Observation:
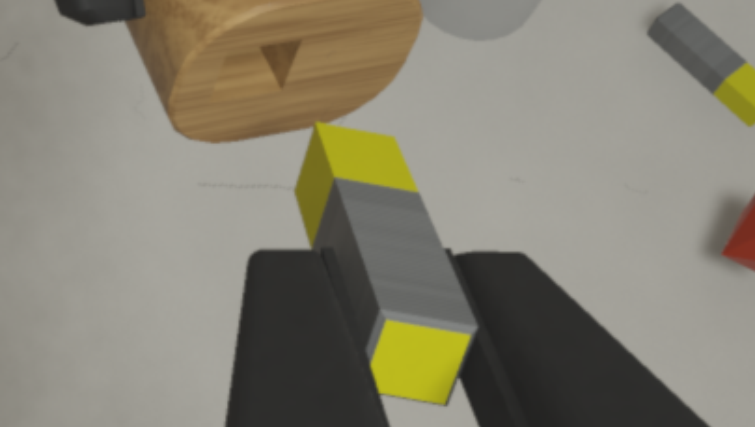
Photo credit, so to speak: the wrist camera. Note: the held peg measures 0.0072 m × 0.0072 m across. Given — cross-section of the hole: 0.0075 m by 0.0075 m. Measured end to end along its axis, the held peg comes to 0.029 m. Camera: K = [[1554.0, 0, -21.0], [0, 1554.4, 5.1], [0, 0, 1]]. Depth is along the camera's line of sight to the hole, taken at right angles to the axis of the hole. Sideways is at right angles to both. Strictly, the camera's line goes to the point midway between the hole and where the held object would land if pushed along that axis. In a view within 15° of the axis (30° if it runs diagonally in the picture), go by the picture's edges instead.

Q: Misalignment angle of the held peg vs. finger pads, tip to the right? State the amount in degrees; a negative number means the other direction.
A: 0

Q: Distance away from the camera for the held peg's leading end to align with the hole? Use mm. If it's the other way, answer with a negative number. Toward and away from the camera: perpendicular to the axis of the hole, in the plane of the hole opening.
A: -2.1

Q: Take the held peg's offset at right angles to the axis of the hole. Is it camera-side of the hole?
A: No.

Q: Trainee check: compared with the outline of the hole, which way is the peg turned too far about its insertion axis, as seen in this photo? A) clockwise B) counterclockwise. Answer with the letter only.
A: A

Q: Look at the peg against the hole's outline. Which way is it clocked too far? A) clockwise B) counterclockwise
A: A

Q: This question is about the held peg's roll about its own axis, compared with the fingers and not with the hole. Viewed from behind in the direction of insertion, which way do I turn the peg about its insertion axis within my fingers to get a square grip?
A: Anticlockwise

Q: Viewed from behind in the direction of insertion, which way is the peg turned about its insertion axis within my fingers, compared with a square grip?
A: Clockwise

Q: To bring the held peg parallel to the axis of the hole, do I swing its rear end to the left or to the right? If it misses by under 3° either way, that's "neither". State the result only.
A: Right

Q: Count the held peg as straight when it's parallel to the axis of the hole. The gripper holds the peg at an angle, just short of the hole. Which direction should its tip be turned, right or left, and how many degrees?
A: Left, 4 degrees

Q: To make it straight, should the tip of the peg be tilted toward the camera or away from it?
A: The tip should be tilted 32° toward the camera.

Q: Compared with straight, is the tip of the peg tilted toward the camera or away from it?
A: The tip is tilted 32° away from the camera.

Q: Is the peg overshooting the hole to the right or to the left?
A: right

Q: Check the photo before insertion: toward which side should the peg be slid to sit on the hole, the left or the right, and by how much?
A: The left, 3.3 mm

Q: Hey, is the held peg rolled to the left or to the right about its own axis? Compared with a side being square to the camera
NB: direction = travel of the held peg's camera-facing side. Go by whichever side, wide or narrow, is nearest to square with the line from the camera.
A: Right

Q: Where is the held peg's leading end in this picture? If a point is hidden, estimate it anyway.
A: (342, 161)

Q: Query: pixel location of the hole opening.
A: (255, 71)

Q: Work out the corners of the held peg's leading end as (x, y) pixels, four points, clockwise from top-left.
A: (318, 124), (386, 137), (366, 196), (299, 184)

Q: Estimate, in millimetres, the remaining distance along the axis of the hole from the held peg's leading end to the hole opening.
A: 11.1 mm

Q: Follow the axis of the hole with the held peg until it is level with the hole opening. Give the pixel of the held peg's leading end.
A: (292, 66)

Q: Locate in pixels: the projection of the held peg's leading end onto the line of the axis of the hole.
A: (303, 167)
